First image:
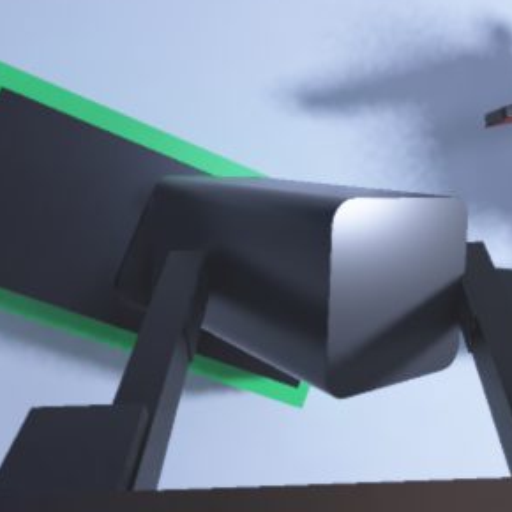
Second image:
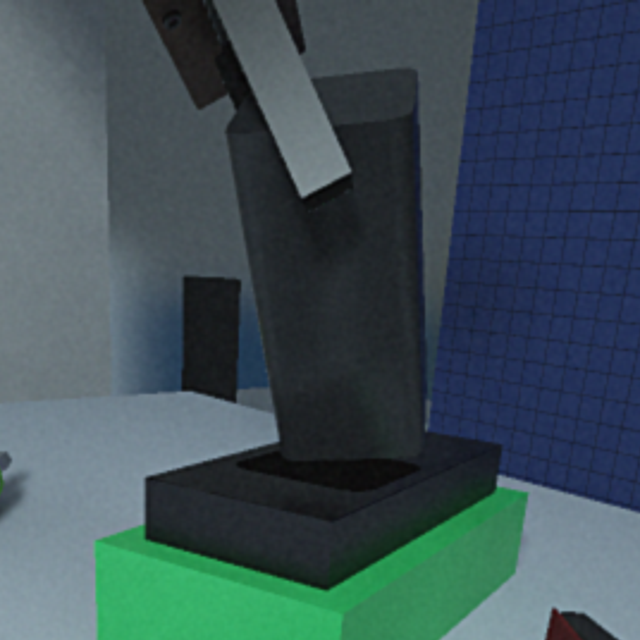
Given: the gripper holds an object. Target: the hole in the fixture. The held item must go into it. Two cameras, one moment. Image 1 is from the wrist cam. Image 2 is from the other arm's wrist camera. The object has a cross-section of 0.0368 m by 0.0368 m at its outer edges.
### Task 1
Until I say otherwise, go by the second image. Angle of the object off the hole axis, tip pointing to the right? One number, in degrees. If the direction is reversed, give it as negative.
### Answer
9

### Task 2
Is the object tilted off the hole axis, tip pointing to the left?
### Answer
No

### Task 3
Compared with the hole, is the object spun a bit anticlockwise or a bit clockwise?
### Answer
anticlockwise

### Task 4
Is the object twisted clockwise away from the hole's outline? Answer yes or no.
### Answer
No

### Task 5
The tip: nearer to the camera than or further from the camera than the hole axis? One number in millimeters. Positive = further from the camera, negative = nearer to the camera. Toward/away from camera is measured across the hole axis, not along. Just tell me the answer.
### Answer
-3.8

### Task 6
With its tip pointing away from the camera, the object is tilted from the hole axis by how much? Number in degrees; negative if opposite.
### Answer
23

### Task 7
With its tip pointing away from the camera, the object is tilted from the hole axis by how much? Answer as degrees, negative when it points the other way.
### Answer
23
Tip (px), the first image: [213, 239]
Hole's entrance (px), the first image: [199, 259]
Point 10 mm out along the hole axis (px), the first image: [201, 260]
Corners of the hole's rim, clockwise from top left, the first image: [160, 170], [285, 222], [237, 345], [106, 299]
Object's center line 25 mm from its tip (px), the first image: [259, 252]
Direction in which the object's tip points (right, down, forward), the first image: [-0.63, -0.12, 0.77]
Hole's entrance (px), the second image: [330, 465]
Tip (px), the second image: [356, 418]
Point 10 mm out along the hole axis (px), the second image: [333, 429]
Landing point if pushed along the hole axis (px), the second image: [351, 470]
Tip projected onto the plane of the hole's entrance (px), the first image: [210, 239]
